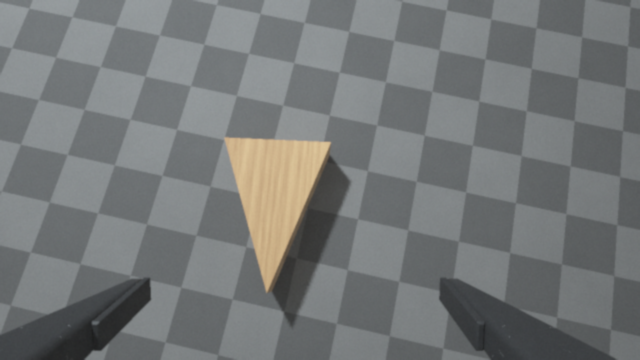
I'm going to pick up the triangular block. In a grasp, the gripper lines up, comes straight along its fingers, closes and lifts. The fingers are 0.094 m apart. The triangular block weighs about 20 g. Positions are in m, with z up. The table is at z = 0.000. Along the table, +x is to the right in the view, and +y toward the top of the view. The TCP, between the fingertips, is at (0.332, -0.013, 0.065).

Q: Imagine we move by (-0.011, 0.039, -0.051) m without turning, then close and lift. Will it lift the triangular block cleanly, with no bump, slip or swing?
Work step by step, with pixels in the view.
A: Open fingertips: (176, 200) and (379, 200)
Their height above the table: 0.014 m
Way in: clear.
The fingers overlap it by 0.007 m from their tips.
Width at the pads: 0.031 m
Once gripped, the pads press on it about 20° from head-on.
Weight: about 20 g
Center of mass: (276, 192)
The pads can hold that.
Answer: Yes.
